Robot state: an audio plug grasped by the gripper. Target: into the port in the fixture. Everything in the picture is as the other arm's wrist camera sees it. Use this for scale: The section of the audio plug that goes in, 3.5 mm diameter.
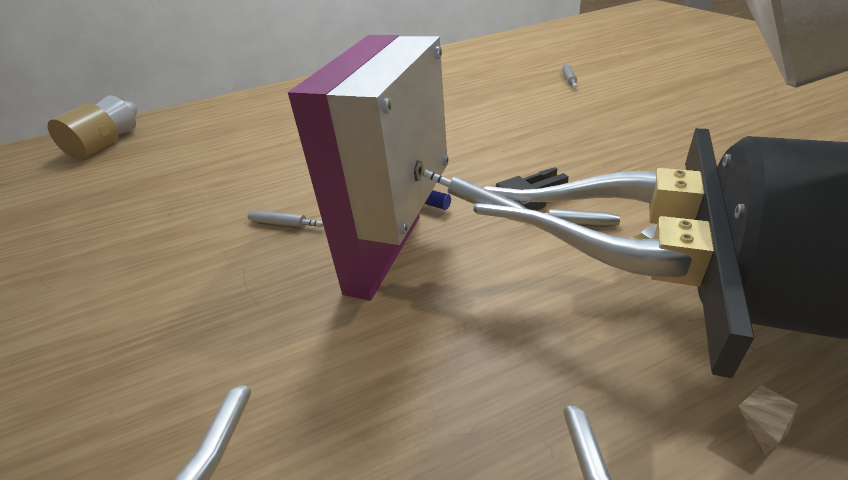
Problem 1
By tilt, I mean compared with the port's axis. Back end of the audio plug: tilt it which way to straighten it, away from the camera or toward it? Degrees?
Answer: Toward the camera, 5°
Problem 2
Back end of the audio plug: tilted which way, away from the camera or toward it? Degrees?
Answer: Away from the camera, 5°
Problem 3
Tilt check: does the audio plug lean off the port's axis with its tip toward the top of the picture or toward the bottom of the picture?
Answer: up
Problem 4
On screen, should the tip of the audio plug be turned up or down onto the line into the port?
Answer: down
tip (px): [423, 172]
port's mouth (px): [419, 170]
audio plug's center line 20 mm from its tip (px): [463, 189]
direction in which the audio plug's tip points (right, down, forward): [-0.89, -0.41, 0.19]
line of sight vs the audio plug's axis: 76 degrees
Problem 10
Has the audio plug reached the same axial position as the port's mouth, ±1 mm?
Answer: yes
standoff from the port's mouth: 0.7 mm
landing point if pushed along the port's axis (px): [422, 172]
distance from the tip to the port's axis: 3.7 mm
